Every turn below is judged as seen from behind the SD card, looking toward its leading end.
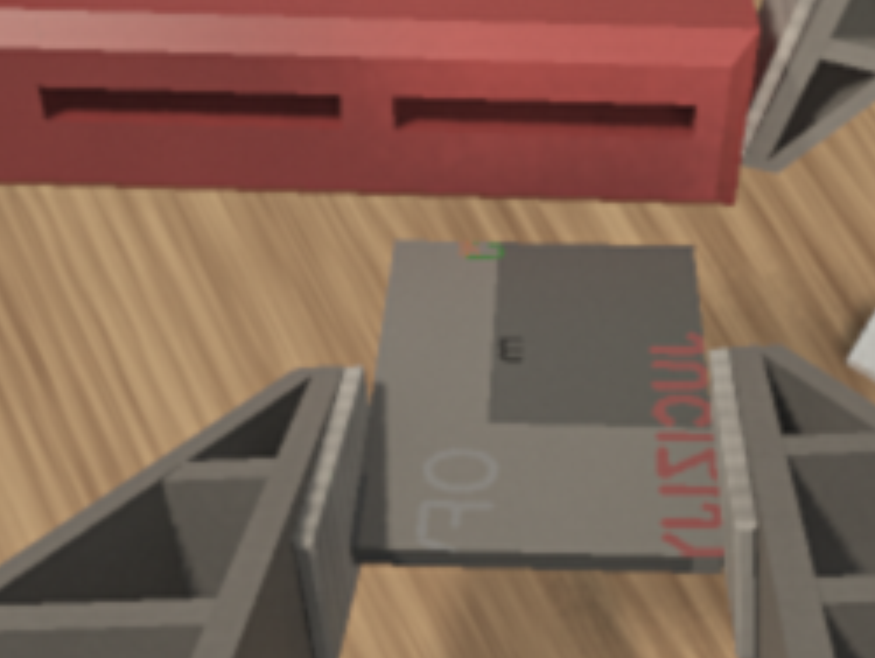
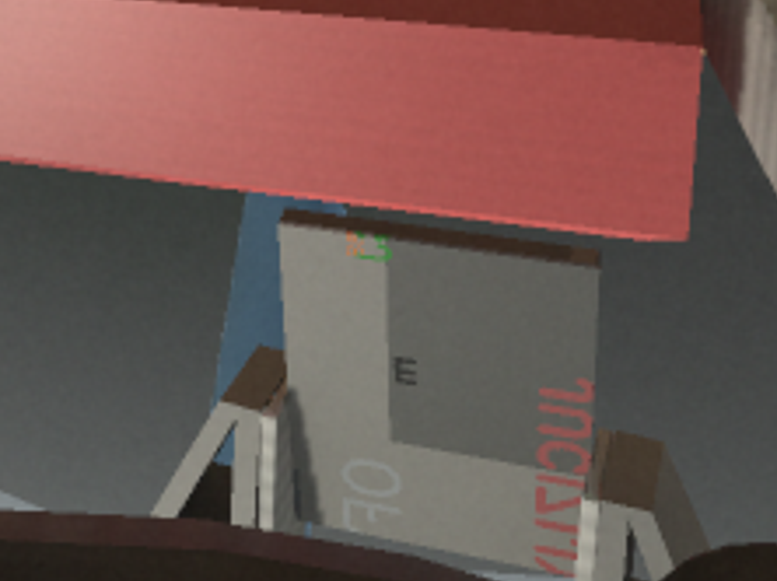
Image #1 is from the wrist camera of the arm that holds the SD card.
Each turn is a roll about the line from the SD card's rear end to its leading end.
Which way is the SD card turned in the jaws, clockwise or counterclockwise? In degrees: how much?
5° clockwise
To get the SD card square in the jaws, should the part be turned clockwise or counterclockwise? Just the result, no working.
Counterclockwise
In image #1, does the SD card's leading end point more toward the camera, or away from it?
Away
